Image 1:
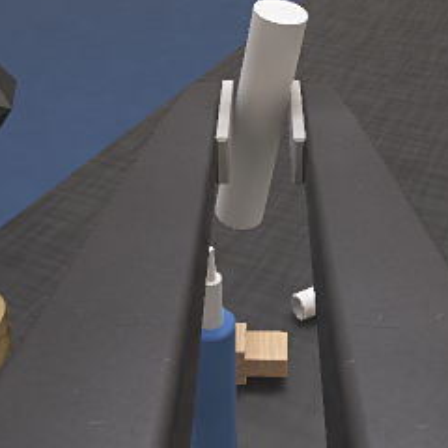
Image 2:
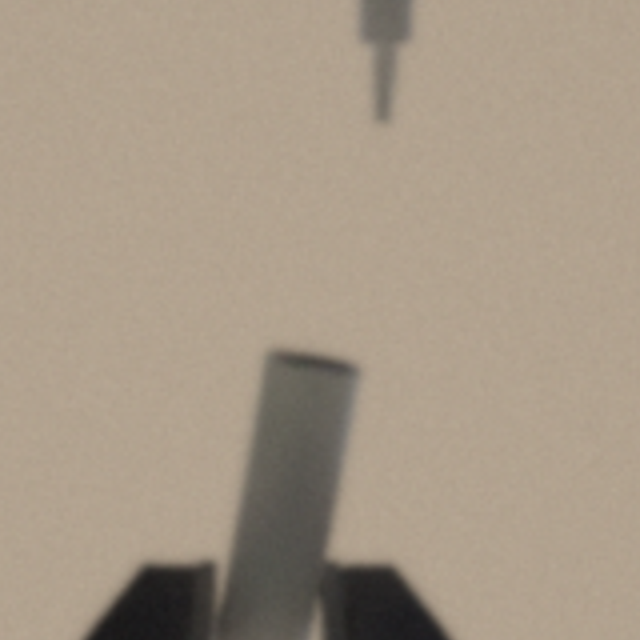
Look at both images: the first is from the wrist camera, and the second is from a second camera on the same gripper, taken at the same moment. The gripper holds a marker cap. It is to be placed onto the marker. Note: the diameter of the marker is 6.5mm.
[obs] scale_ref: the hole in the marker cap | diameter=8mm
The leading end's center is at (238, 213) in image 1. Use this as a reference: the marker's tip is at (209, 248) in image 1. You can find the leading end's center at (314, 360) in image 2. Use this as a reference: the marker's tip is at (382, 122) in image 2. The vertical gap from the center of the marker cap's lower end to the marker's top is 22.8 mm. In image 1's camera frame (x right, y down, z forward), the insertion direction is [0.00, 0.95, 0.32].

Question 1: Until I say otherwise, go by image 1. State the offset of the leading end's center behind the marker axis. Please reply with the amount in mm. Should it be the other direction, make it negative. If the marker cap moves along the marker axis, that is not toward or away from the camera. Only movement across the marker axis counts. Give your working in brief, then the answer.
Image 1: leading end at (238, 213), marker at (209, 248)
Image 2: leading end at (314, 360), marker at (382, 122)
Let g be the gap along the axis, d the offset away from image 1's camera, and s the offset to the right in image 1
s ≈ 7.0 mm
In image 1 it looks 7.2 mm out along the axis: 0.82 g + 0.57 d - 0.01 s = 7.2
In image 2 it looks 25.1 mm out along the axis: 0.99 g - 0.12 d = 25.1
Solving: g = 22.9 mm, d = -20.2 mm
=> -20.2
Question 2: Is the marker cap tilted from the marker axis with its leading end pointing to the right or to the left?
Left
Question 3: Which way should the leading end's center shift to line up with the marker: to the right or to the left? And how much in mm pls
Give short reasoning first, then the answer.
Leading end at (238, 213), marker at (209, 248)
Gap along the axis ≈ 22.8 mm
Pushed straight on, it lands at (239, 300)
Its miss has a component of 29.0 px to the right
Scale that way ≈ 4.16 px/mm
Offset = 29.0 / 4.16 = 7.0 mm
=> Left, 7.0 mm
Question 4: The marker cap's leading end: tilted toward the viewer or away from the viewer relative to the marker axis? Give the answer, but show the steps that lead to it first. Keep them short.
If it were straight, the marker cap would be seen about 57° from end-on
It's seen about 50° from end-on
Its back end leans 57 - 50 = 7° toward the viewer, so its leading end points away from the viewer
=> Away
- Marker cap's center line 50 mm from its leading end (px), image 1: (280, 13)
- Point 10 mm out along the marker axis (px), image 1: (208, 214)
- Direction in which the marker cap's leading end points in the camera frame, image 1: [-0.17, 0.88, 0.44]
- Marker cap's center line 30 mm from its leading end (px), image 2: (265, 623)
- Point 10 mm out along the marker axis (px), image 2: (379, 208)
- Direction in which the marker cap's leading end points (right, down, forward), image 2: [0.17, -0.97, -0.19]
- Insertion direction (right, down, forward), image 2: [0.00, -0.95, -0.32]
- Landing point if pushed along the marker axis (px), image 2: (317, 145)
